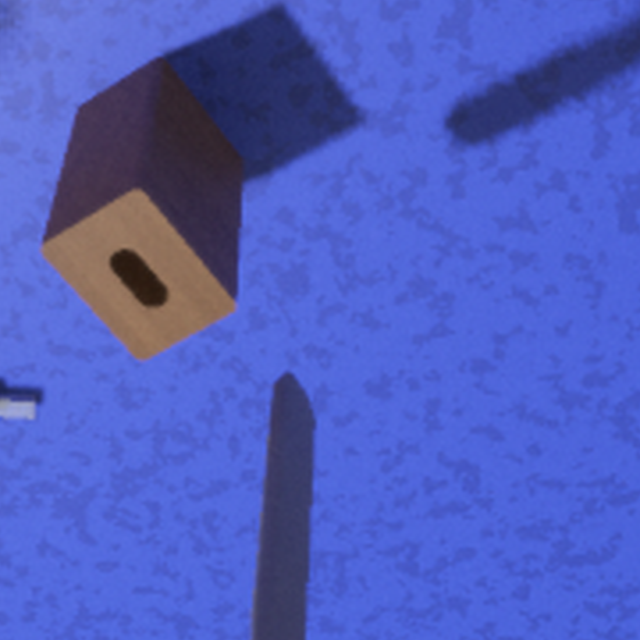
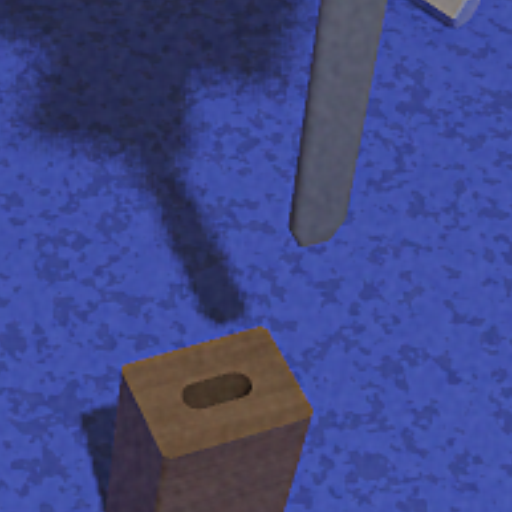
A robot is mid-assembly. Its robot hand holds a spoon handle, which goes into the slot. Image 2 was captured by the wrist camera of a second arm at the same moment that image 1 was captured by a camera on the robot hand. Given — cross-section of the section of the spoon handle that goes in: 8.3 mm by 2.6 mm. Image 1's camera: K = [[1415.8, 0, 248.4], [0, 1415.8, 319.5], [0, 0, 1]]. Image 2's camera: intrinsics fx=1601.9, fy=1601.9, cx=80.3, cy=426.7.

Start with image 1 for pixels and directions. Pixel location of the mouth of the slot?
[139, 279]

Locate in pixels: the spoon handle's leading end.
[295, 386]

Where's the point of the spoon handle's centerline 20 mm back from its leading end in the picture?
[288, 487]

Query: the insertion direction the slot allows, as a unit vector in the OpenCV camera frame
[0.02, -0.58, 0.81]

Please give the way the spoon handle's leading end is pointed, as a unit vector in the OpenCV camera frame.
[0.07, -0.53, 0.84]

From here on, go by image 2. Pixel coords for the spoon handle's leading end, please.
[314, 240]

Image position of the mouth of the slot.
[216, 390]

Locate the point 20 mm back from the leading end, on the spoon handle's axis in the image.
[331, 138]

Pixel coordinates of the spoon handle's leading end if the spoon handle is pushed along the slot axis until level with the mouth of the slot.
[301, 292]

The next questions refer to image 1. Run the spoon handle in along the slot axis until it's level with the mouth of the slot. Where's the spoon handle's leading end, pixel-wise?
[295, 334]

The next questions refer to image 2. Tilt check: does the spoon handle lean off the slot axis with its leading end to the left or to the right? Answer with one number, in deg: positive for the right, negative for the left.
3

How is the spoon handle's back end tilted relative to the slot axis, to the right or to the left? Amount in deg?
3° left

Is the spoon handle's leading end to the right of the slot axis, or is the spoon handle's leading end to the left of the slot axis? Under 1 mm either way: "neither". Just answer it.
right

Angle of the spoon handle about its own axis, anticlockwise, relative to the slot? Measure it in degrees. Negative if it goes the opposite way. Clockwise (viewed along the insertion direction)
-4

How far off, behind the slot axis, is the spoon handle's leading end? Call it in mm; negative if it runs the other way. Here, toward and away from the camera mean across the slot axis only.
20.2

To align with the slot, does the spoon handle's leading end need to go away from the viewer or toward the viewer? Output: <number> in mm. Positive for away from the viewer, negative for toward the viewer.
-20.2

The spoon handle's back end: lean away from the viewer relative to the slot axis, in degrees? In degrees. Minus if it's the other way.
-3

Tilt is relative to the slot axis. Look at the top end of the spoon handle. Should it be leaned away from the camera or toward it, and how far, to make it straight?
Away from the camera, 3 degrees

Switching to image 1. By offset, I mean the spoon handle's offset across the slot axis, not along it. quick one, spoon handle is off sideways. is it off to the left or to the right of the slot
to the right

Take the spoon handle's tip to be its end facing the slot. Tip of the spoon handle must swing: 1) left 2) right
1

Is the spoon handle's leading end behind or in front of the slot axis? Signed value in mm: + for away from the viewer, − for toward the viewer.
7.0

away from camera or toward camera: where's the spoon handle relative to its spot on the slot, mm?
away from camera, 7.0 mm
